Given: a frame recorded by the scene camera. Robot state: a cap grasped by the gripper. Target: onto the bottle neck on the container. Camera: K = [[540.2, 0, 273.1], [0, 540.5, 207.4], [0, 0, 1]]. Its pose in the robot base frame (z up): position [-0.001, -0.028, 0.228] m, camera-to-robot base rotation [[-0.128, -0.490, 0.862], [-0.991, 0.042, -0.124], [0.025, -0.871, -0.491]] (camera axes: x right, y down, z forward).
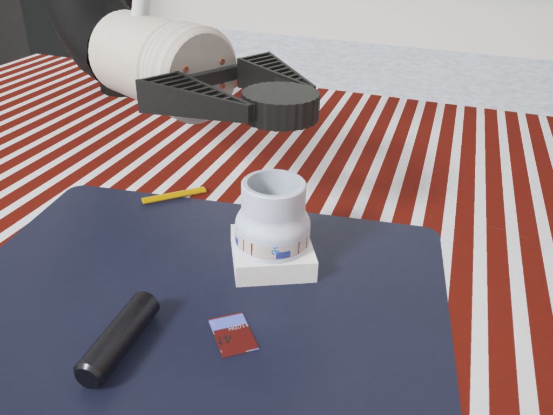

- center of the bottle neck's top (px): [273, 182]
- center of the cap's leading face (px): [280, 117]
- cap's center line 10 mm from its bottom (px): [280, 103]
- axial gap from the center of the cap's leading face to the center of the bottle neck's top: 39.2 mm
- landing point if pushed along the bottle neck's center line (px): [278, 171]
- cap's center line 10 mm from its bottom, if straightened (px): [280, 103]
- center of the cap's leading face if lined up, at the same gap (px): [275, 127]
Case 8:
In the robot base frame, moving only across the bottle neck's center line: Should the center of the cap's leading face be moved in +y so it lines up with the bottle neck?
yes
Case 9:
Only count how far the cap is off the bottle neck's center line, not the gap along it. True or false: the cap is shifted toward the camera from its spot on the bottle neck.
False
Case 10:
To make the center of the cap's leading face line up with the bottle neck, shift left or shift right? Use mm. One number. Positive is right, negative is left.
-2.9
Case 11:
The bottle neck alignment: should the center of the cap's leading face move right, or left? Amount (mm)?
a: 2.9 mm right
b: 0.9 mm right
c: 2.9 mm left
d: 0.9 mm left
c
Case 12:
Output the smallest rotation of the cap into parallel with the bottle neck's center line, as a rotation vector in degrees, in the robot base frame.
[0, 0, 0]
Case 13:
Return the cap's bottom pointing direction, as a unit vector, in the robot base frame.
[-0.01, -0.01, -1.00]
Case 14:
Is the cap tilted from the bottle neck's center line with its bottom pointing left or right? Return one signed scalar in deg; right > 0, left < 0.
0
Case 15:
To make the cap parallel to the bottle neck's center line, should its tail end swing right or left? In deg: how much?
0°
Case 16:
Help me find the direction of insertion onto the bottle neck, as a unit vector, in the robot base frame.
[0.00, 0.00, -1.00]
